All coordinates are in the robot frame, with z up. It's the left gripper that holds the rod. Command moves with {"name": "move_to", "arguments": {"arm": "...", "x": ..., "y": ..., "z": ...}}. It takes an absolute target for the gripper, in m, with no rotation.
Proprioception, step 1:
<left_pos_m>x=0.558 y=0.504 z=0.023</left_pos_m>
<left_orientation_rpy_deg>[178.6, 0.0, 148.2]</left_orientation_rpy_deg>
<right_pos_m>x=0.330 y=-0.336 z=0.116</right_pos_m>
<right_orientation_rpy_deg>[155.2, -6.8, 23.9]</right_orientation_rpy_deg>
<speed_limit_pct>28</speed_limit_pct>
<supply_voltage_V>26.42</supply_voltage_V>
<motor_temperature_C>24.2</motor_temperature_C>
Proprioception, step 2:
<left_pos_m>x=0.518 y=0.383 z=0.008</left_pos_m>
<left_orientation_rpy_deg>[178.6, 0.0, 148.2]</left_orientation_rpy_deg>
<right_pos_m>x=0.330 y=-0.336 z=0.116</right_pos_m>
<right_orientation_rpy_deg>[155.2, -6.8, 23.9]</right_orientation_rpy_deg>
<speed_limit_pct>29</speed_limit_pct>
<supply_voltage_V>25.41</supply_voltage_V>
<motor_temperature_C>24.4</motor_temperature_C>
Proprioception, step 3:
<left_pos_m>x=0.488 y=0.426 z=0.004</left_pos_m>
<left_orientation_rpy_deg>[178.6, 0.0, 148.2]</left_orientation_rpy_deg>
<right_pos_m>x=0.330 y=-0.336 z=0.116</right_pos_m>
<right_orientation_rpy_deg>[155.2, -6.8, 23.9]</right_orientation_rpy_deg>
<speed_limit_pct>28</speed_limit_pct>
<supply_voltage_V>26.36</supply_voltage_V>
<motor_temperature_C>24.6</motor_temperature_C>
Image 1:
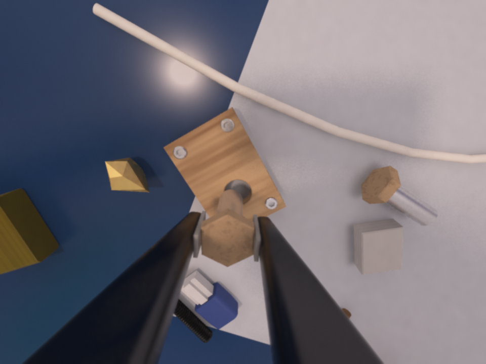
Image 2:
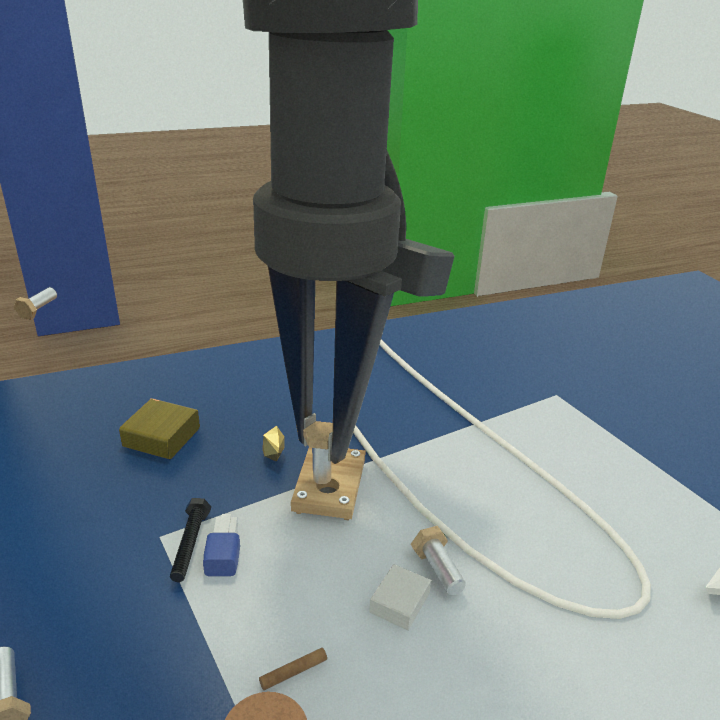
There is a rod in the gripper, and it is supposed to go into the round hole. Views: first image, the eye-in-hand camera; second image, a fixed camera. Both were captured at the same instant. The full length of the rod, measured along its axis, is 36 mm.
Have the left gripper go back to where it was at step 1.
{"name": "move_to", "arguments": {"arm": "left", "x": 0.558, "y": 0.504, "z": 0.023}}

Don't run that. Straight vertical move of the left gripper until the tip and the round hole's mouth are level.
{"name": "move_to", "arguments": {"arm": "left", "x": 0.488, "y": 0.426, "z": 0.000}}

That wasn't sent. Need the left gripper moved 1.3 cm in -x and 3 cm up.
{"name": "move_to", "arguments": {"arm": "left", "x": 0.475, "y": 0.426, "z": 0.034}}
